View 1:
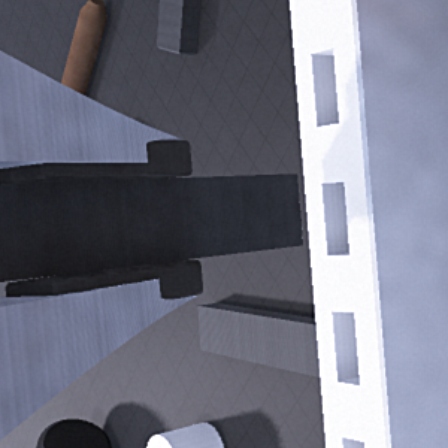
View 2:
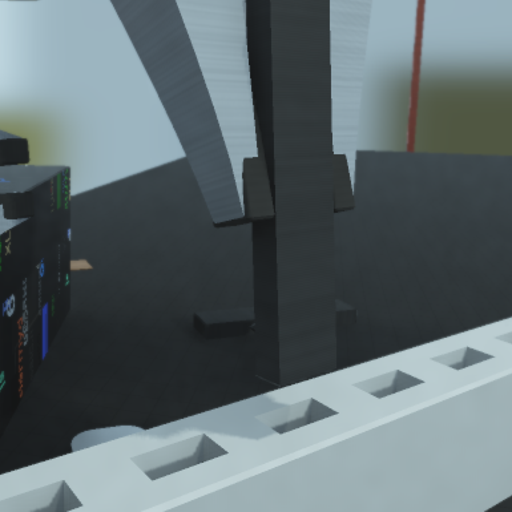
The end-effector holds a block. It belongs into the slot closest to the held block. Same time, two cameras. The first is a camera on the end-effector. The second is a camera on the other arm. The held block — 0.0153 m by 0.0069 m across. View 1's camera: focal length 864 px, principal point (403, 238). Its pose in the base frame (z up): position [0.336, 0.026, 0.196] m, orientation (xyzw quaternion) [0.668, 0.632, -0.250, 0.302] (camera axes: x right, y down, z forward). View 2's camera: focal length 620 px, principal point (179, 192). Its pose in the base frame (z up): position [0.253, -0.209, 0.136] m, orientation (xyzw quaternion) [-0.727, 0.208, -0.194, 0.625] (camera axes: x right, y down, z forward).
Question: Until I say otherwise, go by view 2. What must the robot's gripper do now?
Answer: Swing the block's rear end 4.1° to the right and 3.9° nearer to the camera, pivoting on its tip. Move the block 3 mm further from the camera. Then push it straight in.
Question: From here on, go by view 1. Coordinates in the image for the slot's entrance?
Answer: (335, 219)
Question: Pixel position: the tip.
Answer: (291, 210)
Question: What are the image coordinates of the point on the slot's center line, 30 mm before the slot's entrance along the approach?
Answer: (219, 230)
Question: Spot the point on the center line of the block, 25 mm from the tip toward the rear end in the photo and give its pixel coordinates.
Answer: (196, 217)
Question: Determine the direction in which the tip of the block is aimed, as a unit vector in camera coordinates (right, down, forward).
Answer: [0.64, -0.08, 0.76]
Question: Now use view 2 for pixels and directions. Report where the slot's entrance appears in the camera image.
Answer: (297, 415)
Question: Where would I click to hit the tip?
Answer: (296, 374)
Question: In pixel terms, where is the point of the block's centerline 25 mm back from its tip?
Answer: (293, 250)
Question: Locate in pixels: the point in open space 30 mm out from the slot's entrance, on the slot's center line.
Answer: (304, 274)
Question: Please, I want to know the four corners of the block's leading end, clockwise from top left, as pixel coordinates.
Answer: (261, 378), (311, 363), (331, 370), (280, 387)
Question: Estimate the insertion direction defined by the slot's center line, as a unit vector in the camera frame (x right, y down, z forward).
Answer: [-0.02, 0.99, 0.14]
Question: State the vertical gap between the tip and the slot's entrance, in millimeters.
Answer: 10
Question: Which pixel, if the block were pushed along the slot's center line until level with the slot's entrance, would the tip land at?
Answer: (294, 422)
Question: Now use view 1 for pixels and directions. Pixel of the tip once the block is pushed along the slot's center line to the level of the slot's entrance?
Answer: (328, 207)
